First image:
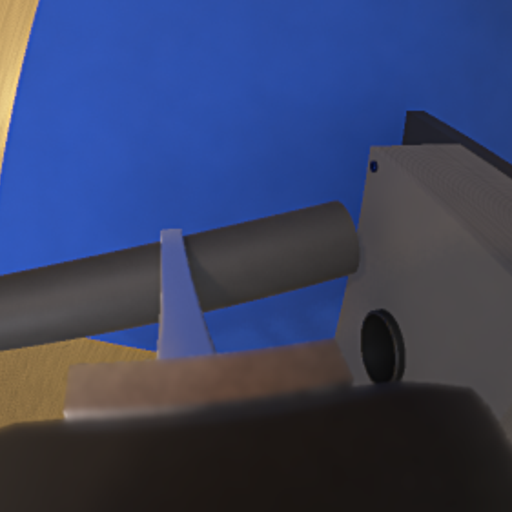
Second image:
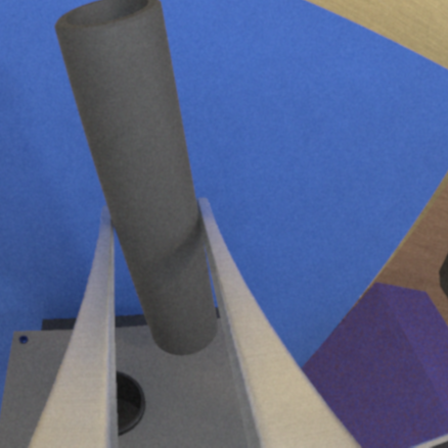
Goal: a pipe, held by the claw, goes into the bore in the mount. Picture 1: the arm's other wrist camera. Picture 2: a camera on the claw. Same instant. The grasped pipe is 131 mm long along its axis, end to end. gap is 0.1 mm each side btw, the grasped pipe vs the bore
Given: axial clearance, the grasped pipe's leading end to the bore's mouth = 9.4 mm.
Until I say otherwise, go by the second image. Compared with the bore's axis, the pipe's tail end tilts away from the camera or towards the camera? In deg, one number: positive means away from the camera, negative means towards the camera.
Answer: -2
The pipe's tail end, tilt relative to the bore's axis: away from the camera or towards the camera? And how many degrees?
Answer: towards, 2 deg
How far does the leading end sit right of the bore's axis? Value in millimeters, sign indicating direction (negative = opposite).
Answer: 34.9
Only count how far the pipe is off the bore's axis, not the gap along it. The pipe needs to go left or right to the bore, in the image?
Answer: Left
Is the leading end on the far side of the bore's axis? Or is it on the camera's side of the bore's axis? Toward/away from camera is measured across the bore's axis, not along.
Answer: far side
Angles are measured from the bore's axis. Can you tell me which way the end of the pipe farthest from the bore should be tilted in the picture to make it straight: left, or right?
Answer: Right
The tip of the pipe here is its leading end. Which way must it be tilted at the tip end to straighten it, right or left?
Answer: left
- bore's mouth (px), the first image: (377, 350)
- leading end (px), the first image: (343, 237)
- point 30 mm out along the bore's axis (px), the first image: (300, 364)
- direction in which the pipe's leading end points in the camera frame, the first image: [0.97, -0.22, 0.05]
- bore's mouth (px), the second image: (105, 400)
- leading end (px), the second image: (184, 327)
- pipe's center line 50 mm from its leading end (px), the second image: (162, 244)
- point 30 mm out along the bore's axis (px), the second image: (93, 358)
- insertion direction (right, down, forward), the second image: [0.02, 0.88, 0.48]
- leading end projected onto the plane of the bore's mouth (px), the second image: (184, 340)
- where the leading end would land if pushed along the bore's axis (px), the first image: (366, 235)
